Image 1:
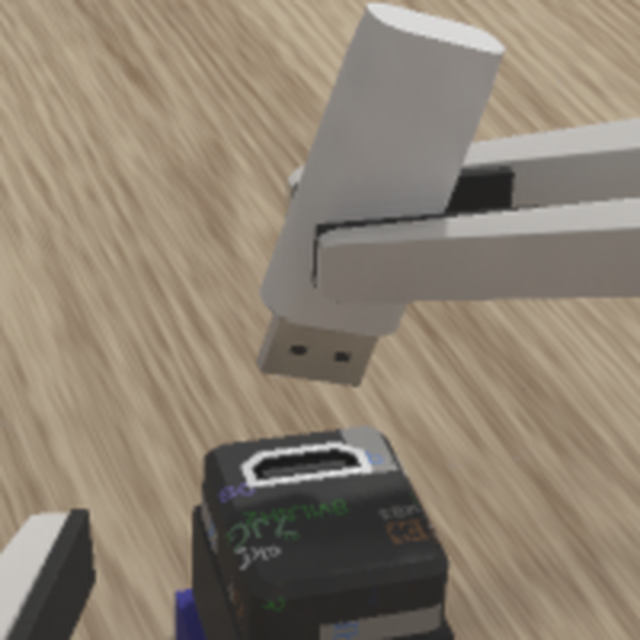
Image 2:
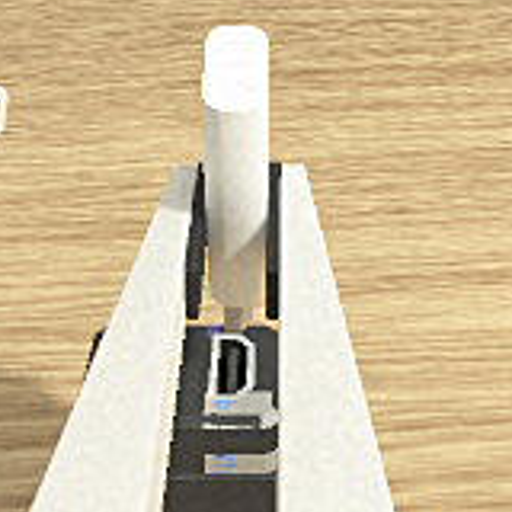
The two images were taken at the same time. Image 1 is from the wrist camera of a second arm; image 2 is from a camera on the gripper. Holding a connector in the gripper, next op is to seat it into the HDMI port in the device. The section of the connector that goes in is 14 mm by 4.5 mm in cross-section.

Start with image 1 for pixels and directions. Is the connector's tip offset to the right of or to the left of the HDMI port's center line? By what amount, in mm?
1 mm left
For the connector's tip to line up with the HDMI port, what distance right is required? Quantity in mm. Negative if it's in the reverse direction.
1
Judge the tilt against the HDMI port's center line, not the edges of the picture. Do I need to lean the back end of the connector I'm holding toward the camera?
Yes.
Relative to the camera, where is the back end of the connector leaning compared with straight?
Away from the camera
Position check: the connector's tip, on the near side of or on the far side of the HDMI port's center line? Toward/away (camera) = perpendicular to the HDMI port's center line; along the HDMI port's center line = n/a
Far side
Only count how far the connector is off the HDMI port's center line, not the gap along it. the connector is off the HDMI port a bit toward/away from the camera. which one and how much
away, 1 mm
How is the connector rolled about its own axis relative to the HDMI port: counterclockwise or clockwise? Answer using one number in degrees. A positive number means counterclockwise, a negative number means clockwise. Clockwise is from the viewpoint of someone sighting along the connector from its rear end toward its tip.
0
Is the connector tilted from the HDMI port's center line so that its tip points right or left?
Left
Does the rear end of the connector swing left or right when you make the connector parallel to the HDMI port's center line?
Left
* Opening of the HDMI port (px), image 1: (305, 463)
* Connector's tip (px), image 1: (305, 372)
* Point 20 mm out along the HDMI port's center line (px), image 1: (311, 337)
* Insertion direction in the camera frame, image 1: [-0.11, 0.87, 0.49]
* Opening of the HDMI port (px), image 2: (232, 366)
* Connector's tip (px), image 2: (240, 296)
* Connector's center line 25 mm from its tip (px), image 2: (238, 191)
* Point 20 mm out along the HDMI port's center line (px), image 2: (230, 264)
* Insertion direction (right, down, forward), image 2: [0.00, 0.93, 0.36]
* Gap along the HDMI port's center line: 14 mm
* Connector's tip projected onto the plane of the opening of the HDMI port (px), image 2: (241, 365)
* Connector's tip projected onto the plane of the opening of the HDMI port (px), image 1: (301, 457)
